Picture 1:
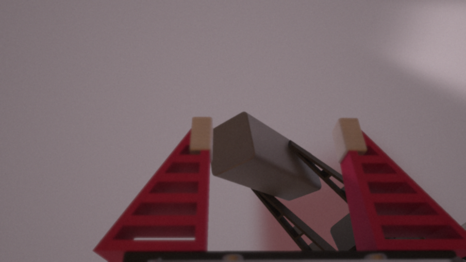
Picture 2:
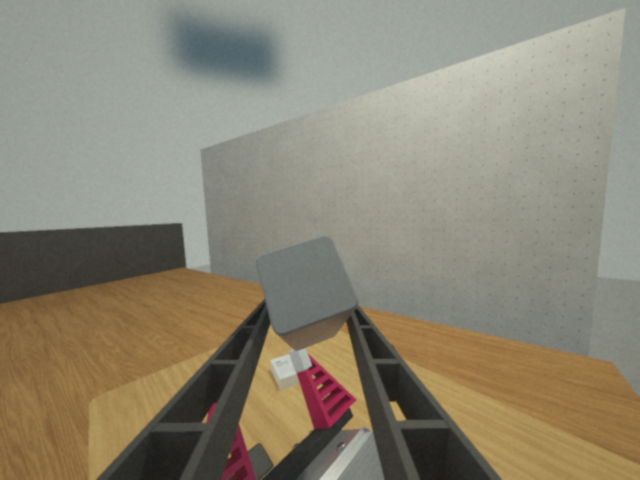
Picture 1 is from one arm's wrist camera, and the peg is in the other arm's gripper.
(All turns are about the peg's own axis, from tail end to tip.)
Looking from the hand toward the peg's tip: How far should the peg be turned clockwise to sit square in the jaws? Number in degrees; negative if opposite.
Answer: 20
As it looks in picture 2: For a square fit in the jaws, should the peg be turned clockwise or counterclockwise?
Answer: clockwise
